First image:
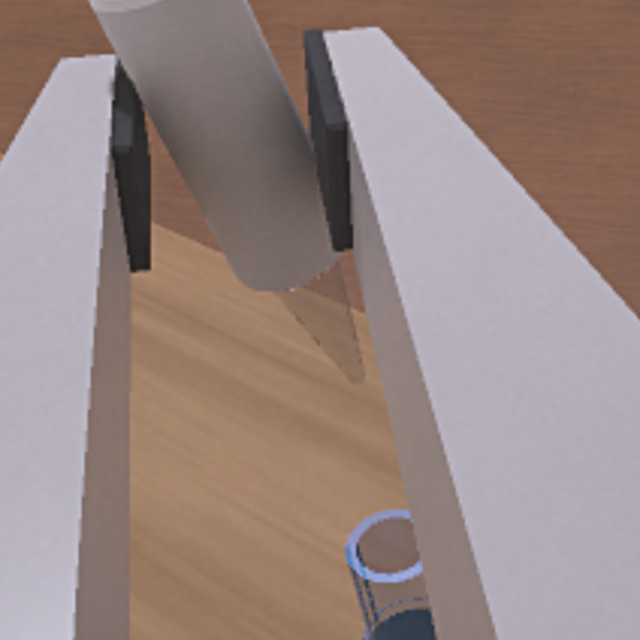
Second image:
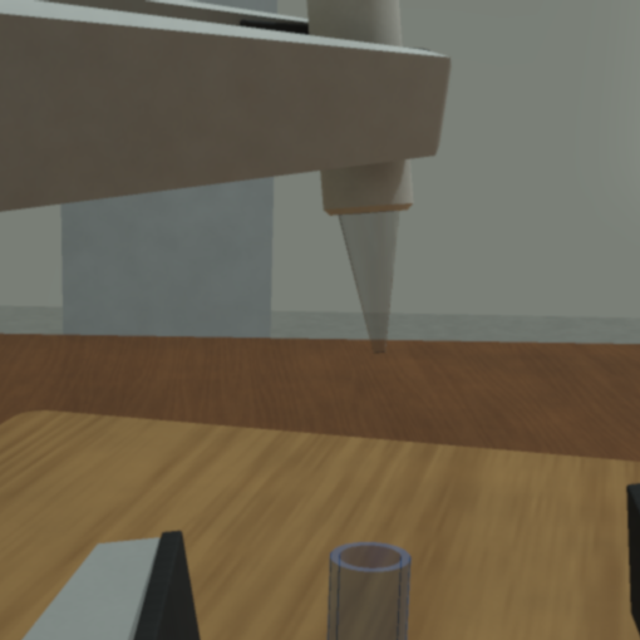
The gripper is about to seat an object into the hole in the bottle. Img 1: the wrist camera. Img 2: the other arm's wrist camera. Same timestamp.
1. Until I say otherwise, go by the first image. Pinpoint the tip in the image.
(358, 378)

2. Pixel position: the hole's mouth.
(392, 545)

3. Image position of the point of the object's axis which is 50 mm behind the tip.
(204, 73)

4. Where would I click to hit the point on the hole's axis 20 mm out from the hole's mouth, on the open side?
(371, 459)

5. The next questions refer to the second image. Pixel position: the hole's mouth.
(370, 556)

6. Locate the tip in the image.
(379, 352)

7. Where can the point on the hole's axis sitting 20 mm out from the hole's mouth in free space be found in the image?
(374, 445)

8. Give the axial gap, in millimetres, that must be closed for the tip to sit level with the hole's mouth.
36.4 mm

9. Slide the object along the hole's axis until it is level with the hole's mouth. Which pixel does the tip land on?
(371, 558)

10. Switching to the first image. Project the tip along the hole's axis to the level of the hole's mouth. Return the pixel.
(398, 546)

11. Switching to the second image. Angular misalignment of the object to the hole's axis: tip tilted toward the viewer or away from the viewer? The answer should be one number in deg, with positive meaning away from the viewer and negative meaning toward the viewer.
-7

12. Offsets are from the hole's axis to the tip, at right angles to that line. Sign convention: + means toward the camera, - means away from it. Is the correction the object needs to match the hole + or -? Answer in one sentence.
The correction is -.

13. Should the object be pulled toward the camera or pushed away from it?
pushed

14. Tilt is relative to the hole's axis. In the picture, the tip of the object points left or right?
right

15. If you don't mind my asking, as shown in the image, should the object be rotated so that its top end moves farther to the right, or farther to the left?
Its top end should move 7° farther to the right.
